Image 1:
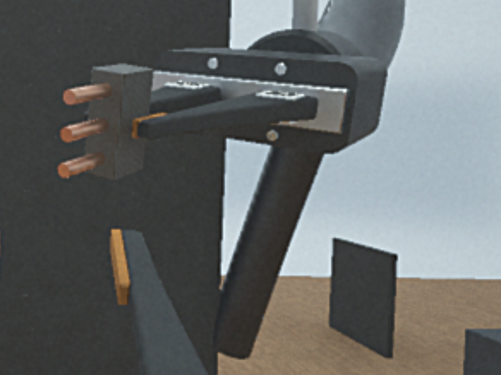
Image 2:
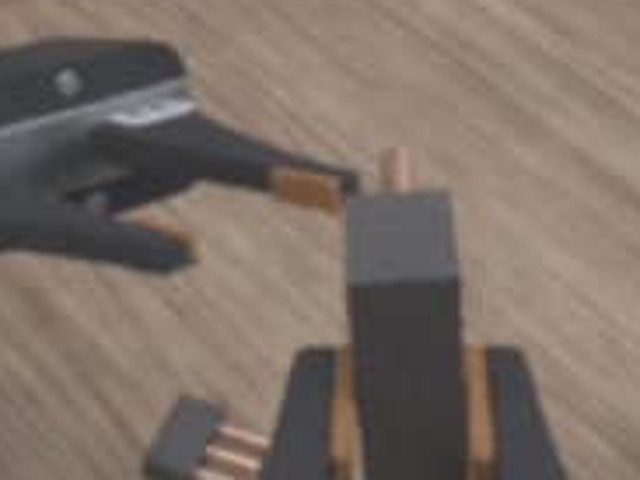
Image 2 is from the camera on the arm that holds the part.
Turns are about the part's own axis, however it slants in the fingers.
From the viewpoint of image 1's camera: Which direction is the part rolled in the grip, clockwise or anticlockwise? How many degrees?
clockwise, 4 degrees
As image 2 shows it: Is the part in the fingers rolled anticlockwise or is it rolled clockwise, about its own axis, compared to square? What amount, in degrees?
anticlockwise, 4 degrees
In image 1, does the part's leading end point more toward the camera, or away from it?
toward
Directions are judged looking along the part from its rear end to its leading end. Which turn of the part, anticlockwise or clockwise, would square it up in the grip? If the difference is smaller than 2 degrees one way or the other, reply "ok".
clockwise
